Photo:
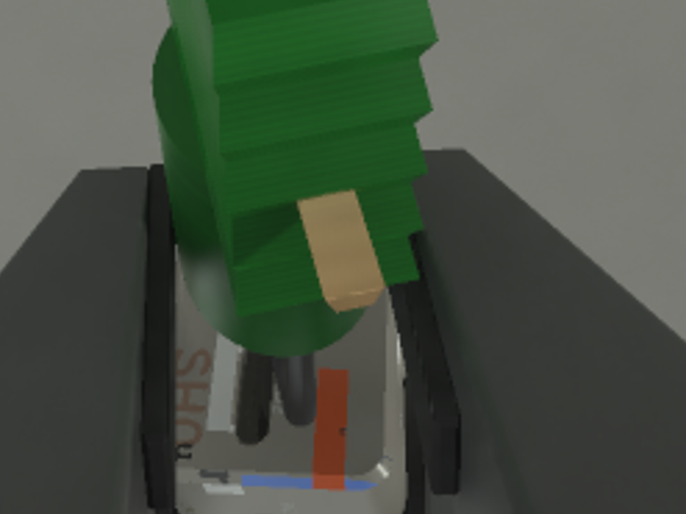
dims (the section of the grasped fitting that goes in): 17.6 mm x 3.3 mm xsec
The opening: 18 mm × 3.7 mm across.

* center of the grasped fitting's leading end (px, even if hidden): [283, 347]
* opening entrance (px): [257, 357]
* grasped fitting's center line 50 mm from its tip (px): [264, 38]
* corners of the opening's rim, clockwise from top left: [248, 282], [280, 282], [267, 441], [231, 440]
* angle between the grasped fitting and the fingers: 70°
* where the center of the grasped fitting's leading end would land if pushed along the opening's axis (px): [290, 367]
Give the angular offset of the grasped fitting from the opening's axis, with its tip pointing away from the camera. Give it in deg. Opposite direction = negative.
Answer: 3
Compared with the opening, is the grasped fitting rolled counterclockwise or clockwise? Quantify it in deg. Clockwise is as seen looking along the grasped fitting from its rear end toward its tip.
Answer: counterclockwise, 18°
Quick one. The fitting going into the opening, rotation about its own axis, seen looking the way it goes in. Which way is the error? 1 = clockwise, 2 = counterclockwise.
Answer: 2
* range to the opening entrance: 14.9 cm
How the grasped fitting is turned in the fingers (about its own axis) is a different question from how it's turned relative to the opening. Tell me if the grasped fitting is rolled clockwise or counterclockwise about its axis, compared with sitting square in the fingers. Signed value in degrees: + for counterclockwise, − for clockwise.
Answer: 9
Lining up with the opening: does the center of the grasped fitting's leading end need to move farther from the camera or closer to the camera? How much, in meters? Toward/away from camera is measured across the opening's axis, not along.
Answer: farther, 0.0024 m
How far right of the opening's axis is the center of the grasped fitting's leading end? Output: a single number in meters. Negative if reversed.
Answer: 0.0030
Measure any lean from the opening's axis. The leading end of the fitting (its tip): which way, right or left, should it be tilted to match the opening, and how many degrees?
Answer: Right, 7°
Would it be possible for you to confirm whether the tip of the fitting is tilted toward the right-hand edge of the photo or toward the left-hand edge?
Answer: It is tilted toward the left-hand edge.
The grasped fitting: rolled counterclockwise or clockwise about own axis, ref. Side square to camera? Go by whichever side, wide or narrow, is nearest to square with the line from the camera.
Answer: counterclockwise
